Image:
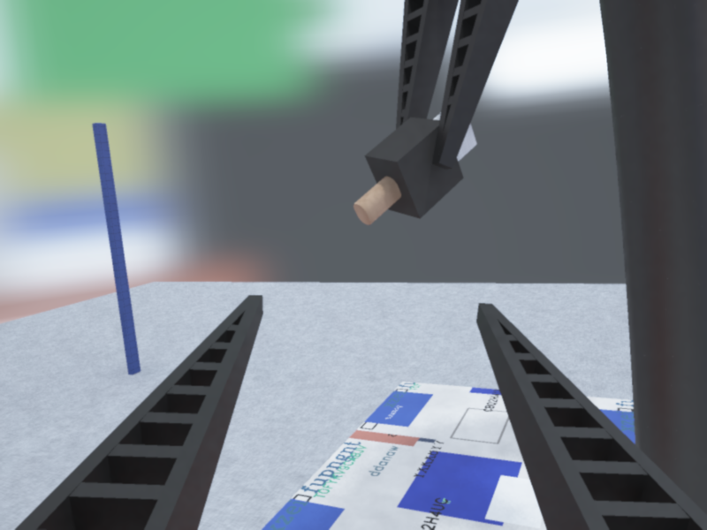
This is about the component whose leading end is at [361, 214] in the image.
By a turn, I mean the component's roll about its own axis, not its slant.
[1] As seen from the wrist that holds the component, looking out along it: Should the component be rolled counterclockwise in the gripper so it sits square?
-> no
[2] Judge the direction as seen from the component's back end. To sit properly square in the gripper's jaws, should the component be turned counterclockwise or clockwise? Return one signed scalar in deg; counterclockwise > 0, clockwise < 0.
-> -14
